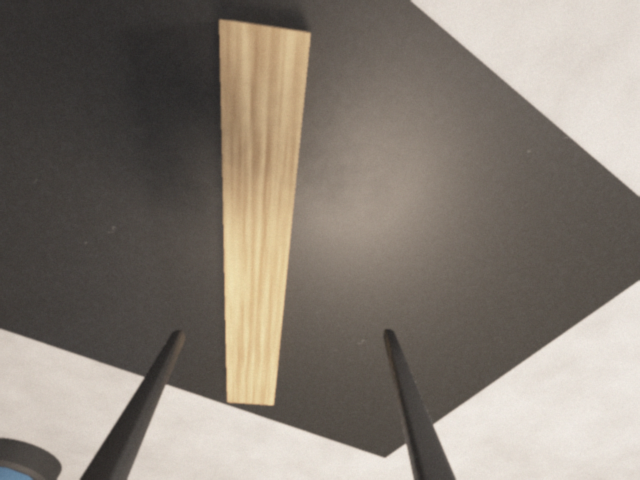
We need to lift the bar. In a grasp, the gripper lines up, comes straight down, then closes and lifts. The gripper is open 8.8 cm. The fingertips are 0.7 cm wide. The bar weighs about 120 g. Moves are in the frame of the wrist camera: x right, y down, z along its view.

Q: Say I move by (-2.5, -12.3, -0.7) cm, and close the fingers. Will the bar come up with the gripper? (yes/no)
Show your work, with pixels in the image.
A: Open fingertips: (118, 47) and (328, 48)
Their height above the table: 1.4 cm
Way in: clear.
The fingers overlap it by 0.8 cm from their tips.
Width at the pads: 3.5 cm
Once gripped, the pads press on it head-on.
Weight: about 120 g
Center of mass: (258, 265), 11.7 cm horizontally from the middle of where it's gripped
The pads can hold that.
Answer: yes

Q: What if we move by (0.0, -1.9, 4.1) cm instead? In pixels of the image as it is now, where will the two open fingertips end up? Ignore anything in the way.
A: (213, 280) and (370, 279)

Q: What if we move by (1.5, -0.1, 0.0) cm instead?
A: (217, 332) and (416, 331)
